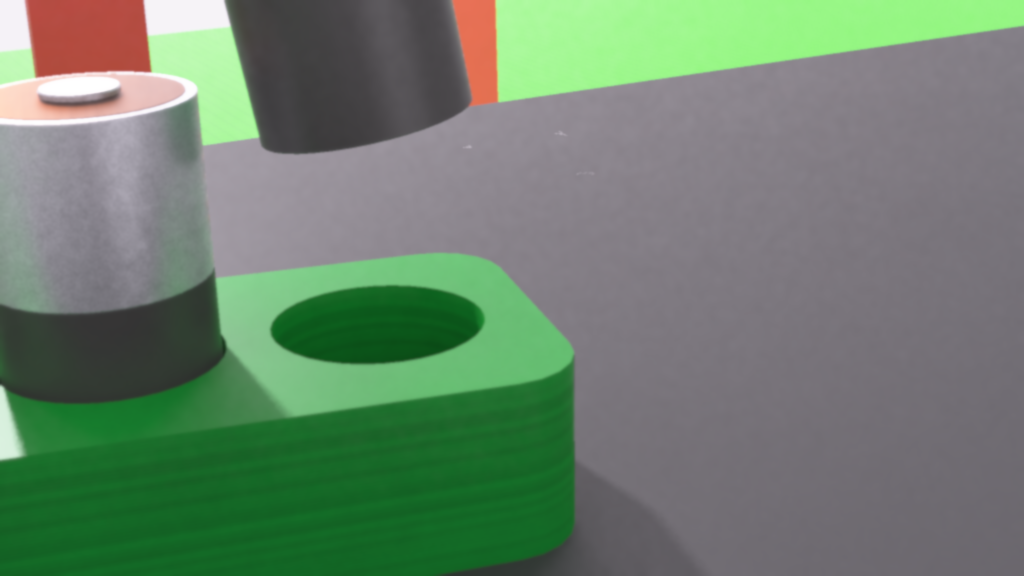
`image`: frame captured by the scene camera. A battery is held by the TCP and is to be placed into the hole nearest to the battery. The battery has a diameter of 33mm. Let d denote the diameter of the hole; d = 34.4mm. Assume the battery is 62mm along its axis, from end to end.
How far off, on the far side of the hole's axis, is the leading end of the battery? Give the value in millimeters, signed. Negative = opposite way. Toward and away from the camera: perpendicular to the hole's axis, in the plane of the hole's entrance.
+0.1

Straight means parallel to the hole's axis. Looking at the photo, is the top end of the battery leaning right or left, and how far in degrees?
Left, 10°

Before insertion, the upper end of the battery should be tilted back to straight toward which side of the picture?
Right

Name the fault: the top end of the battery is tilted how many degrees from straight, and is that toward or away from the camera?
2 degrees away from the camera

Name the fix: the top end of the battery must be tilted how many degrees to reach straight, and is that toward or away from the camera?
2 degrees toward the camera
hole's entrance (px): (378, 322)
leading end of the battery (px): (367, 122)
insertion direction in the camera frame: [0.02, 0.94, 0.35]
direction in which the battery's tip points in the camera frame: [0.19, 0.92, 0.33]
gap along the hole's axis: 32.8 mm
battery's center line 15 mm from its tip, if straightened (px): (361, 23)
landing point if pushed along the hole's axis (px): (378, 321)
